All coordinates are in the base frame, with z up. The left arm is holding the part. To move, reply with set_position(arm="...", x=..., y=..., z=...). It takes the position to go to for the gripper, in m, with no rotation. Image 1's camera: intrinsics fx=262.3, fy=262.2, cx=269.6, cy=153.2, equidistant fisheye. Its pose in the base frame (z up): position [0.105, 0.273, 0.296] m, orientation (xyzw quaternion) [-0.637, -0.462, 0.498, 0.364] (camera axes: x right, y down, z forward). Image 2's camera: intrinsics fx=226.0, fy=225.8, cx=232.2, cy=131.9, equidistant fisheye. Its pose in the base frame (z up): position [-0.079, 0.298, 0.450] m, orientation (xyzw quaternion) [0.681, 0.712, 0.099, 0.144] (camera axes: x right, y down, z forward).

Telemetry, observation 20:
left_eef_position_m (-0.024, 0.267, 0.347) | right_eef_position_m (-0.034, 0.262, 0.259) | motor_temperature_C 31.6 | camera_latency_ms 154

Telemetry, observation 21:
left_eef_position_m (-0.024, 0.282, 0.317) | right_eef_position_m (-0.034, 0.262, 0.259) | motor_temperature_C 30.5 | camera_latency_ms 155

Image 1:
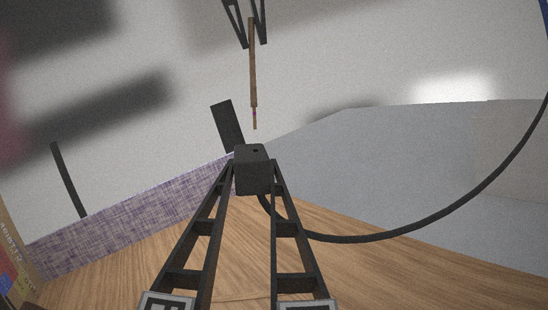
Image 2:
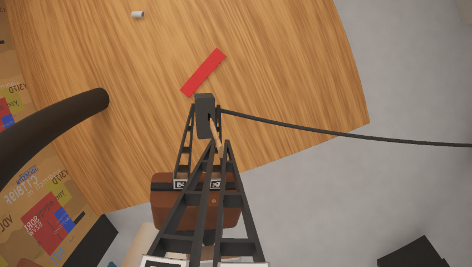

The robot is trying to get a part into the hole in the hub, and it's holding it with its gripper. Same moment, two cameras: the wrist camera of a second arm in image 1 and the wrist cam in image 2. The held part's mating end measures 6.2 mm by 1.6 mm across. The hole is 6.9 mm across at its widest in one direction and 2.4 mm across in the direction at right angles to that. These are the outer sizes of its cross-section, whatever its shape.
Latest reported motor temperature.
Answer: 30.5 C

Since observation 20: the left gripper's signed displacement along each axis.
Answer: (0.000, 0.015, -0.030)

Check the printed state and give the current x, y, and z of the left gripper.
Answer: (-0.024, 0.282, 0.317)
